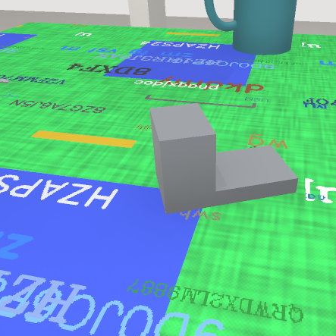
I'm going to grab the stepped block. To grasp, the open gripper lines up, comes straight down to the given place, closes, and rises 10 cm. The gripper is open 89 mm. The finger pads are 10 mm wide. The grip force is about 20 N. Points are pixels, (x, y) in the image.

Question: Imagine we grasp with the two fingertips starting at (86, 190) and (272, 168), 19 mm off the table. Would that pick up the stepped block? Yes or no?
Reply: Yes
